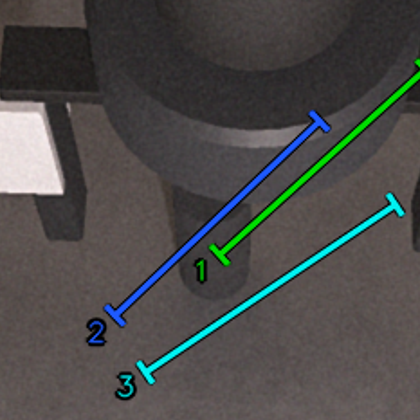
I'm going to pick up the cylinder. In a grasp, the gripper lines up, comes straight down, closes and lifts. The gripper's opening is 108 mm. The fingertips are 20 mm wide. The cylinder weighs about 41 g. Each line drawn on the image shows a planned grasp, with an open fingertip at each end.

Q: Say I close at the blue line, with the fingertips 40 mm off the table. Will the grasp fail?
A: No.
